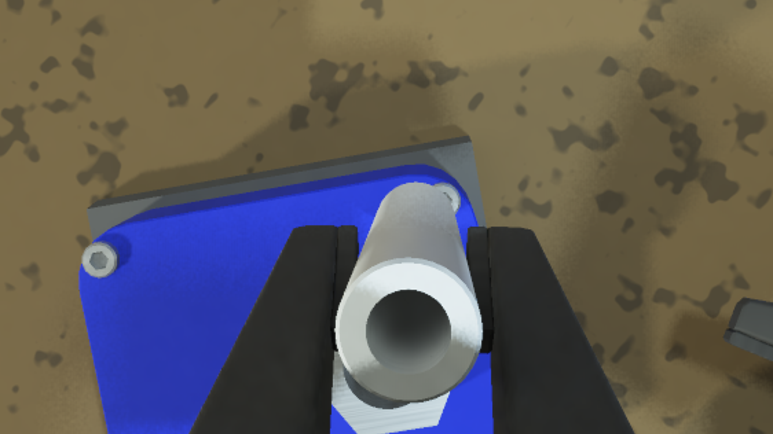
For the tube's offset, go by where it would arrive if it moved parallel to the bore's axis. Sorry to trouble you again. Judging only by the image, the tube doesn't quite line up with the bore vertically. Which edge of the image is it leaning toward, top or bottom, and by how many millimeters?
Top, 24.5 mm

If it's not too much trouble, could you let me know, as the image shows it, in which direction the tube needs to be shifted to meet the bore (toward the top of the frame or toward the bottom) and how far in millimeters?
Toward the bottom of the frame, 24.5 mm

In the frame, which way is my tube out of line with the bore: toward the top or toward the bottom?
top

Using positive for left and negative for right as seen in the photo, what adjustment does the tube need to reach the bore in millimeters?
+4.8 mm

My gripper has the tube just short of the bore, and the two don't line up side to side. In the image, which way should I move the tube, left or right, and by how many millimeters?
Left, 4.8 mm

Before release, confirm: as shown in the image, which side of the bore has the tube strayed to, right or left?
Right

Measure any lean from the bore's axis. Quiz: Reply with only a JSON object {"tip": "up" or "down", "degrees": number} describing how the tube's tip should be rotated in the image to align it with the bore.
{"tip": "up", "degrees": 2}

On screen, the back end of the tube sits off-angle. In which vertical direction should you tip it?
Down

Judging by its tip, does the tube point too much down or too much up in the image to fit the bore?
down
